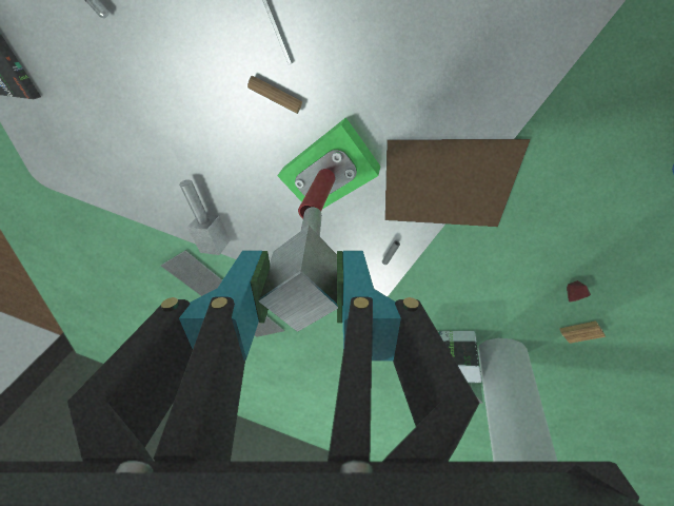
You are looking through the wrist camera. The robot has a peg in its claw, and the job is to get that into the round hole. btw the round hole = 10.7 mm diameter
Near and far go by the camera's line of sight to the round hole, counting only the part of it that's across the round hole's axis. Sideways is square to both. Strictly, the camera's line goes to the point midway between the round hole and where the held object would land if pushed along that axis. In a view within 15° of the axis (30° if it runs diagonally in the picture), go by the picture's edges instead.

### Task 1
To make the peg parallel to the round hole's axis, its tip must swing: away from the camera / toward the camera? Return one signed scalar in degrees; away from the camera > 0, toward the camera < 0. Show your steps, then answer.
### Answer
Tip at x=313, y=214
50 mm back along its center line: x=305, y=265
If it were straight, that would be at x=283, y=278
The difference has a component of 17.7 px toward the camera
At about 1.36 px/mm, that's 17.7 / 1.36 = 13.0 mm
Its rear end leans asin(13.0 / 50) = 15° that way, so its tip points away from the camera
So: -15

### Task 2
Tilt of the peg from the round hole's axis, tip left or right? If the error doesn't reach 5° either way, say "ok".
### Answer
Left

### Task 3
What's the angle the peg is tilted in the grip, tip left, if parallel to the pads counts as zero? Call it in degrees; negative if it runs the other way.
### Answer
0
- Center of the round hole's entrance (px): x=308, y=213
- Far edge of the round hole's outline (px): x=305, y=219
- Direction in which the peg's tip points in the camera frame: [0.00, -0.55, 0.83]
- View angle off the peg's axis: 26°
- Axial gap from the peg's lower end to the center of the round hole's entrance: 2.7 mm
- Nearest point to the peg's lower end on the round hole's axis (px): x=307, y=215
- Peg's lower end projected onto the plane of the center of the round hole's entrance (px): x=314, y=212
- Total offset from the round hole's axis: 3.9 mm
